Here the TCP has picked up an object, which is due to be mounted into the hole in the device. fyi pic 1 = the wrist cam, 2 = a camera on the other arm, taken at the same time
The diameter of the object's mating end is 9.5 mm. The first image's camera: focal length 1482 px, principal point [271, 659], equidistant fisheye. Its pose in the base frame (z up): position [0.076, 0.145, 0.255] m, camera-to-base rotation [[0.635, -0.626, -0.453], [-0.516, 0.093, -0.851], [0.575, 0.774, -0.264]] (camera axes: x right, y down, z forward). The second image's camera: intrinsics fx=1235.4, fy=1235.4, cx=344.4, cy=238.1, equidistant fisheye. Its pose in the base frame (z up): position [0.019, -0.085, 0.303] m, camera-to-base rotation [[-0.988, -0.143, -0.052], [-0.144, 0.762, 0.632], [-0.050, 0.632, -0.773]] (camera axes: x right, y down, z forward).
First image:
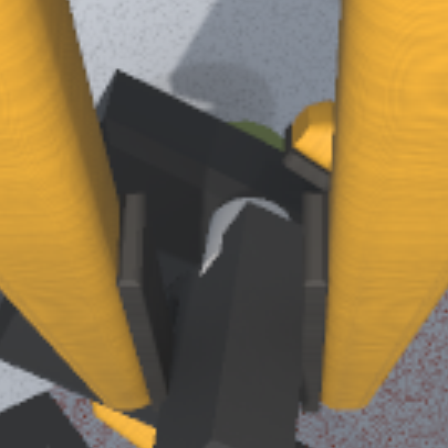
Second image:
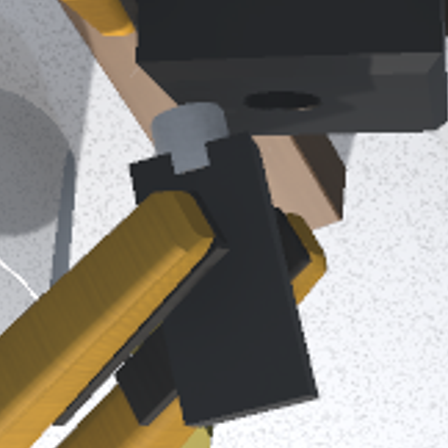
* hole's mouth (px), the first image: [207, 306]
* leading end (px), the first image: [252, 227]
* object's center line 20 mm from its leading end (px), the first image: [233, 356]
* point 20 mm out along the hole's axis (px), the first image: [198, 404]
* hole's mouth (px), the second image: [282, 101]
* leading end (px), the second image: [186, 116]
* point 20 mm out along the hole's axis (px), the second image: [281, 260]
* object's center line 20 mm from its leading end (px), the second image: [219, 266]
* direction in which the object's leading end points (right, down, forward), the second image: [-0.24, -0.95, 0.20]
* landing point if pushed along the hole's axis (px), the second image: [186, 106]
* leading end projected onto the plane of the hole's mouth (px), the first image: [253, 222]
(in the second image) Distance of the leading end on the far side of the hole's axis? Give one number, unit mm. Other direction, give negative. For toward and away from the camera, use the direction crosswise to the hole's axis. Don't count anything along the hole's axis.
3.3
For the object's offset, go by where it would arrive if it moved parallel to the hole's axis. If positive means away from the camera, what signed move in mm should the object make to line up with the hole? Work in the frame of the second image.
-3.3 mm
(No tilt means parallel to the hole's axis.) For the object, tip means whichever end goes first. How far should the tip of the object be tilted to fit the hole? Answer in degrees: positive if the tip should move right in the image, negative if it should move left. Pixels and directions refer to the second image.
+13°
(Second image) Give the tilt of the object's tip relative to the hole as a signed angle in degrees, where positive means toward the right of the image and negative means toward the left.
-13°
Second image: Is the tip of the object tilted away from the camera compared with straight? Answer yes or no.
yes
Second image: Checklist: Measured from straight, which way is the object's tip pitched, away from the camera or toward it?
The tip is pitched 6° away from the camera.
